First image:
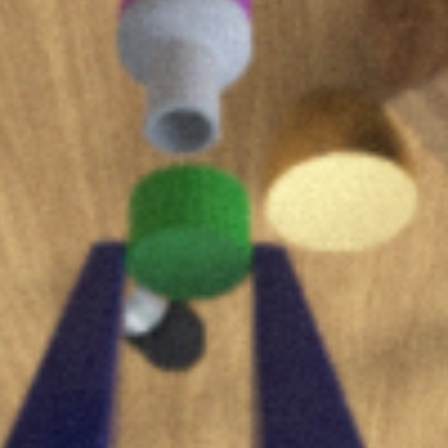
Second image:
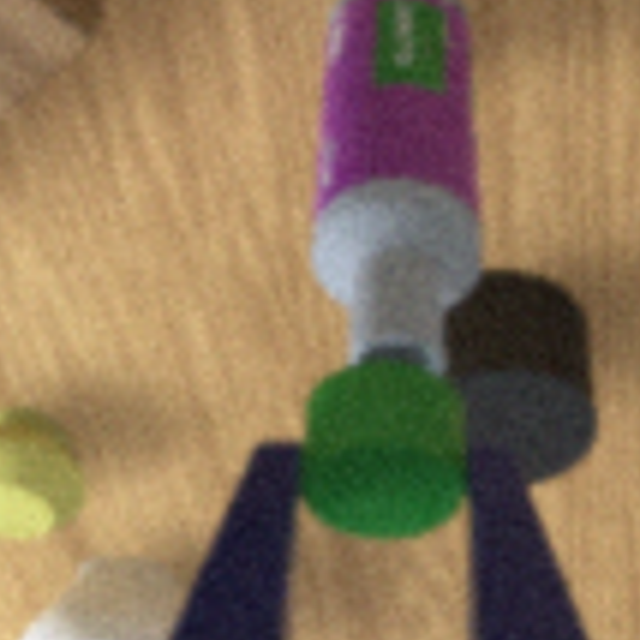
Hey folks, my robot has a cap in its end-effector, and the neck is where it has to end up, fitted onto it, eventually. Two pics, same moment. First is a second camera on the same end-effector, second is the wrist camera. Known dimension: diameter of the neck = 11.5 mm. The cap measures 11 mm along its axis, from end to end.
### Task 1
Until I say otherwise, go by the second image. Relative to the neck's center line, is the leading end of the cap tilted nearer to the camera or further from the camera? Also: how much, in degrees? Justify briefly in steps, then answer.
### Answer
Leading end at (384, 411)
10 mm back along its center line: (383, 484)
If it were straight, that would be at (383, 484)
The difference has a component of 0.0 px further from the camera
At about 5.42 px/mm, that's 0.0 / 5.42 = 0.0 mm
Its rear end leans asin(0.0 / 10) = 0° that way
=> 0°

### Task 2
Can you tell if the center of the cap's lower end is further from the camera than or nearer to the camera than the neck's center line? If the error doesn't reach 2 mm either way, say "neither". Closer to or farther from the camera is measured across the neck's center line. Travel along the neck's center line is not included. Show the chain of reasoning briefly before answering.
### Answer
The second image: leading end at (384, 411), neck at (396, 368)
The first image: leading end at (189, 203), neck at (182, 130)
Let g be the gap along the axis, d the offset away from the second image's camera, and s the offset to the right in the second image
s ≈ -1.3 mm
In the second image it looks 4.9 mm out along the axis: 0.76 g + 0.65 d = 4.9
In the first image it looks 10.7 mm out along the axis: 0.72 g - 0.69 d + 0.01 s = 10.7
Solving: g = 10.4 mm, d = -4.6 mm
=> Nearer

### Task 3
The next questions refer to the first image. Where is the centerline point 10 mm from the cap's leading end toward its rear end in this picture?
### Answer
(188, 258)

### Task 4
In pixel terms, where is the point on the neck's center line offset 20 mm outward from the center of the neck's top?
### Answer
(179, 235)

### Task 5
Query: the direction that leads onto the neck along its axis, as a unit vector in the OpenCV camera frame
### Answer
[0.02, -0.78, 0.62]

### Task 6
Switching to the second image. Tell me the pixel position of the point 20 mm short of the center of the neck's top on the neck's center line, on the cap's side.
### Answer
(394, 505)

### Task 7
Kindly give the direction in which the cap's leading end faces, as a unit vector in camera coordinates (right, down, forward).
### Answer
[0.02, -0.78, 0.62]

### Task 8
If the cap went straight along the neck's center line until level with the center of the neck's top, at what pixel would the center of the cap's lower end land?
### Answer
(385, 342)

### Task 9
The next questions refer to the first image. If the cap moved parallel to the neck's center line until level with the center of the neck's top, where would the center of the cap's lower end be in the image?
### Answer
(190, 151)
